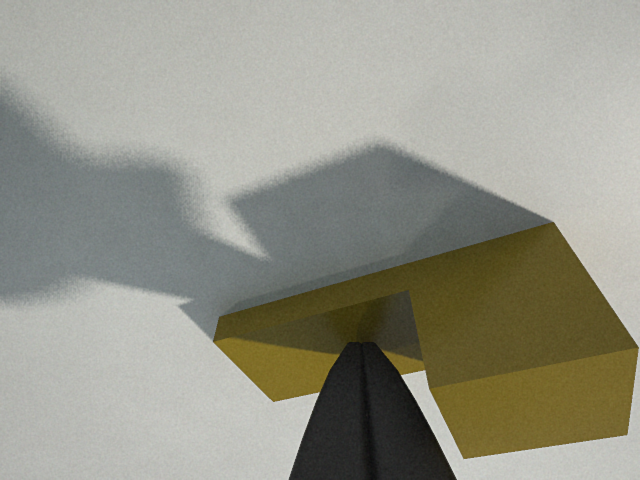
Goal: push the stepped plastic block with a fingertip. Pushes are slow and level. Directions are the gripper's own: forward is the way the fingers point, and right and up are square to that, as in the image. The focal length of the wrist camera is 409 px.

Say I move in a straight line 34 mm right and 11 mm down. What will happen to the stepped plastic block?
It slides, and turns counterclockwise by about 15° (seen from above).
